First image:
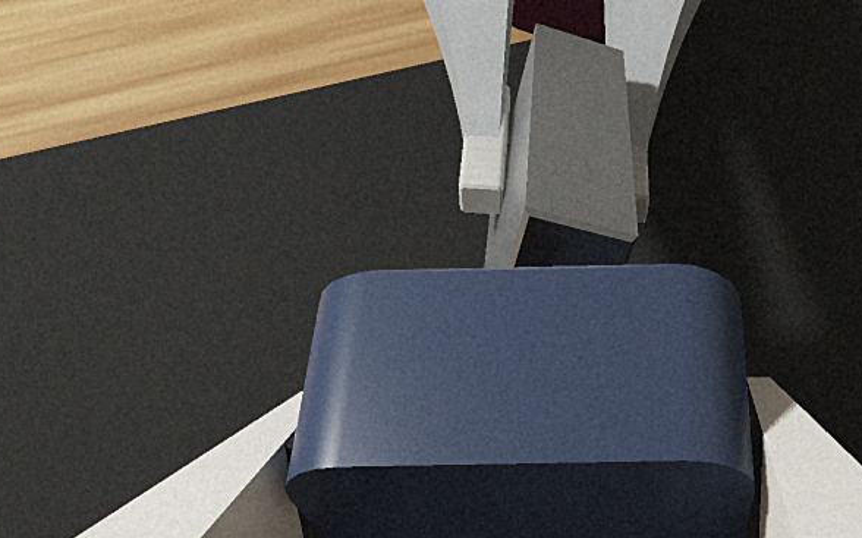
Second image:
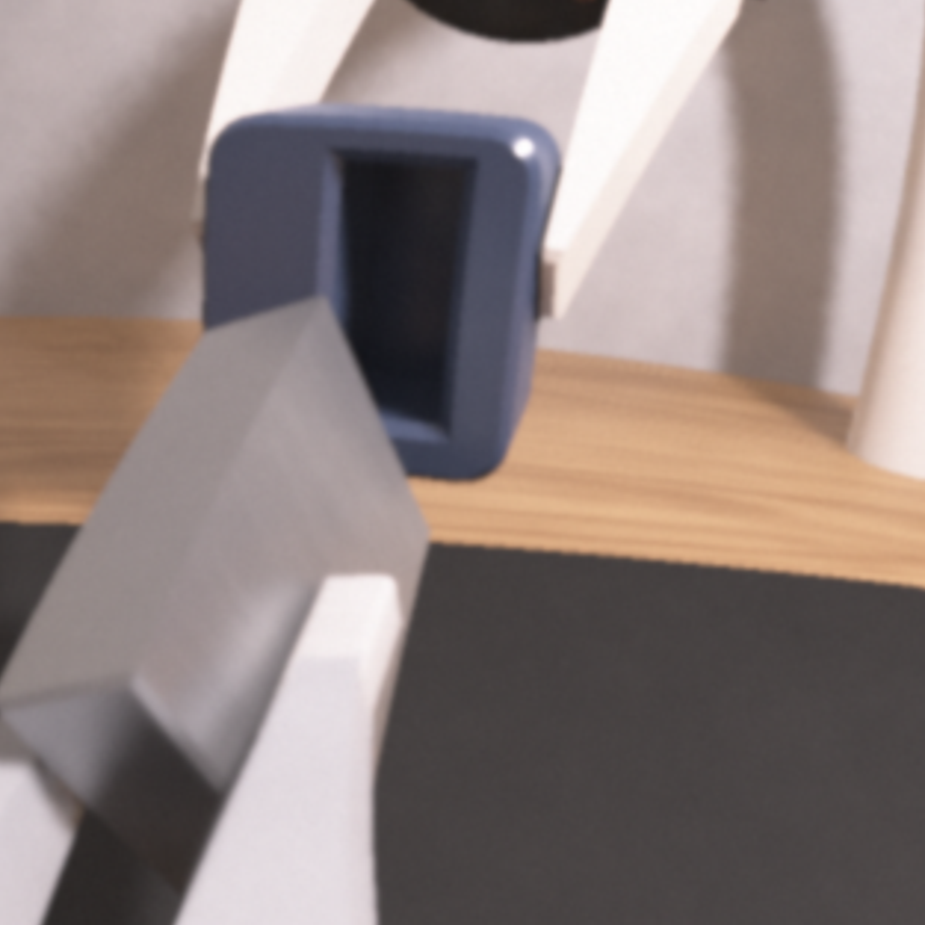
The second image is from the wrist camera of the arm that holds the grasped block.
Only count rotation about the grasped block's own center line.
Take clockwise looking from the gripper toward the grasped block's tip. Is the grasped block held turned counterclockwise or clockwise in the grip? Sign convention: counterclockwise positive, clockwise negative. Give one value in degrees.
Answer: 13
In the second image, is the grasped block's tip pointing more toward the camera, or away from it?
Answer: Away
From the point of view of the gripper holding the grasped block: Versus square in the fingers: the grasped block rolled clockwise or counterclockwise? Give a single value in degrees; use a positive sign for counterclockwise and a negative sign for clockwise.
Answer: 13
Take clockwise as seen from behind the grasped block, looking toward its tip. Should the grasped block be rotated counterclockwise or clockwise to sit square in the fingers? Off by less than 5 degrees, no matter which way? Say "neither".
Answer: Clockwise
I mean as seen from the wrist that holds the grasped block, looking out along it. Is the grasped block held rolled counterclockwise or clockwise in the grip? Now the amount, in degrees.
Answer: Counterclockwise, 13 degrees
